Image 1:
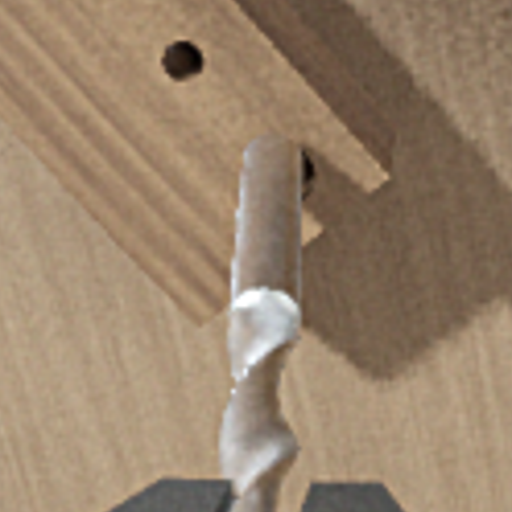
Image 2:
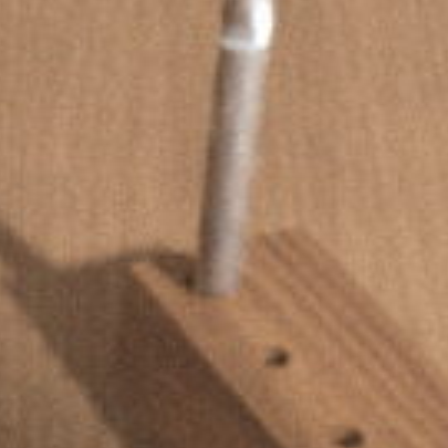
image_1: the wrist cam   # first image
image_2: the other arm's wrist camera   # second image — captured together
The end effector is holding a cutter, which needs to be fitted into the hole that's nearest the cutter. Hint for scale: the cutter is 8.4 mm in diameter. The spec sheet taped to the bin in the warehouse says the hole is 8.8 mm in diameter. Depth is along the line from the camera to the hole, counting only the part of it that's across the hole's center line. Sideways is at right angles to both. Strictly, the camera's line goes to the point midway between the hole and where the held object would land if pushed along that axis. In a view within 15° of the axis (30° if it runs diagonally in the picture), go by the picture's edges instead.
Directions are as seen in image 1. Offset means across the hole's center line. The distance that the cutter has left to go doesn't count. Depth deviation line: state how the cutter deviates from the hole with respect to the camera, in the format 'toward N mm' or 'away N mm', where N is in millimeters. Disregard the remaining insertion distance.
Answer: toward 2.5 mm

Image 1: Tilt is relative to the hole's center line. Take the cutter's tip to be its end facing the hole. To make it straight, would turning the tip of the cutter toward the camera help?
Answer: No

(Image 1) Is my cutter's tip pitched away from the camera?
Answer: No.

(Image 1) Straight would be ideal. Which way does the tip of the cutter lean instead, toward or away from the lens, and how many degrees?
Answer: Toward the lens, 5.7°

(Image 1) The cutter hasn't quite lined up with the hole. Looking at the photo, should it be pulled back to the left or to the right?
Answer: It should be pulled back to the right.

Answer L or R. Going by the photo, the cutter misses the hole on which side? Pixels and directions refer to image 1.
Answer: L

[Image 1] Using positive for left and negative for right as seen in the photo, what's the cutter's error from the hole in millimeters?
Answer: +2.6 mm

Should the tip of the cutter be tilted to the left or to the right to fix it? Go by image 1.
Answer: The tip should be tilted to the right.

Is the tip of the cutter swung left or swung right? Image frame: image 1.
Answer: It's swung left.

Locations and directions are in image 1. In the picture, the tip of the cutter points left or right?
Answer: left
